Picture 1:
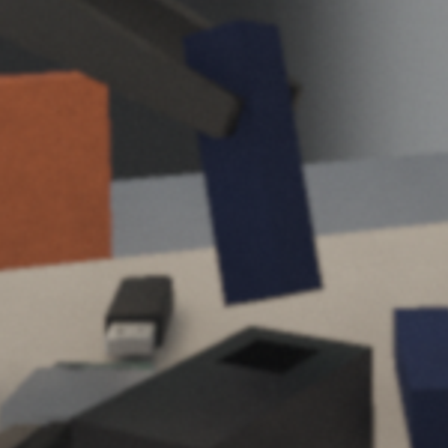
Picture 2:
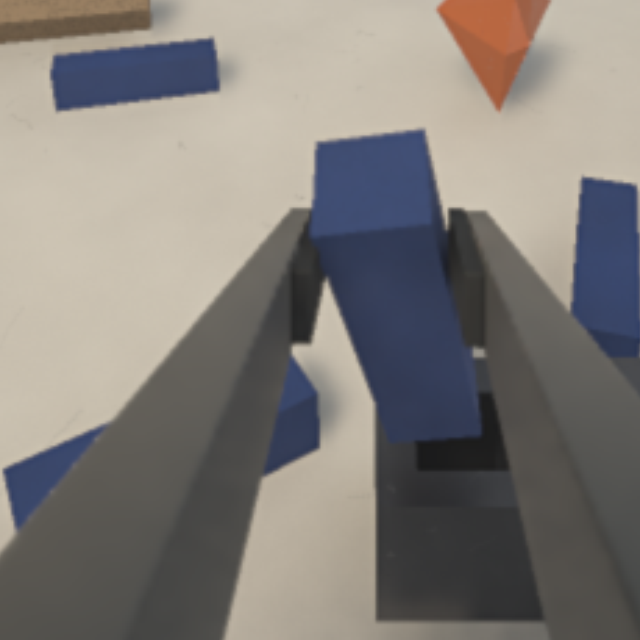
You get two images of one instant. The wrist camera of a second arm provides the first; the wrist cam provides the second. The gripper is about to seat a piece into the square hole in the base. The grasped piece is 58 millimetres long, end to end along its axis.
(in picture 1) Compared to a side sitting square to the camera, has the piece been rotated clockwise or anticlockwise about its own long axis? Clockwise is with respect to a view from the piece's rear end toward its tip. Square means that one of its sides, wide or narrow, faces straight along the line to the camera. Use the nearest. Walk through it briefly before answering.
Across its tip, its midline runs from [245, 304] to [304, 292]
Square to the camera, that would run from [238, 305] to [310, 292]
So it's rolled about 35° clockwise
Answer: Clockwise
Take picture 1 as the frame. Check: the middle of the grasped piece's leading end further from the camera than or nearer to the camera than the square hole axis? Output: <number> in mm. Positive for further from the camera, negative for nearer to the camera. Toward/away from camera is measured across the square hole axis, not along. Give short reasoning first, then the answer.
Picture 1: tip at [274, 298], square hole at [269, 355]
Picture 2: tip at [432, 392], square hole at [460, 429]
Let g be the gap along the axis, d the offset away from picture 1's camera, and s the offset to the right in picture 1
s ≈ 1.4 mm
In picture 1 it looks 11.6 mm out along the axis: 0.94 g + 0.33 d = 11.6
In picture 2 it looks -5.0 mm across the axis (right is positive): -0.76 d - 0.65 s = -5.0
Solving: g = 10.5 mm, d = 5.4 mm
Answer: 5.4
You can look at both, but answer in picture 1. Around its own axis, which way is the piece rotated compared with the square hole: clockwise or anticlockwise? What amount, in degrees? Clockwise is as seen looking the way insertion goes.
1° clockwise
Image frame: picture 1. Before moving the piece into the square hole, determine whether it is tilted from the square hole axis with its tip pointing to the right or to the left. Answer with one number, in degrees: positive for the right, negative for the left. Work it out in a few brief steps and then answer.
Tip at [274, 298]
50 mm back along its center line: [236, 66]
If it were straight, that would be at [270, 60]
The difference has a component of 34.4 px to the left
At about 4.77 px/mm, that's 34.4 / 4.77 = 7.2 mm
Its rear end leans asin(7.2 / 50) = 8° that way, so its tip points to the right
Answer: 8
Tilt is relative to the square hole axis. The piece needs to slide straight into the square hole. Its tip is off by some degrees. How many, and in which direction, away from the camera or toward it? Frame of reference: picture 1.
18 degrees, toward the camera.
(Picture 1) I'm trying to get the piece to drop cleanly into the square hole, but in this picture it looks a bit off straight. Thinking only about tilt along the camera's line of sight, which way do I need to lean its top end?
Toward the camera
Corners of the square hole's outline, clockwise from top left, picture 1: [214, 361], [257, 338], [322, 350], [281, 374]
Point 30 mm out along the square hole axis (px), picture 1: [266, 212]
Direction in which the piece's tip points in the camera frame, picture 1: [0.18, 0.96, -0.20]
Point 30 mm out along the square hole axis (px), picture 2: [466, 293]
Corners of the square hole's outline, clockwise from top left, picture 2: [412, 391], [500, 391], [513, 471], [416, 470]
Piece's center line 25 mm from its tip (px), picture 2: [409, 314]
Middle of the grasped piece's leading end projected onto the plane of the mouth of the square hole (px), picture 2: [431, 437]
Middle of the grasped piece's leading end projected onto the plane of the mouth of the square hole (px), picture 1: [275, 346]
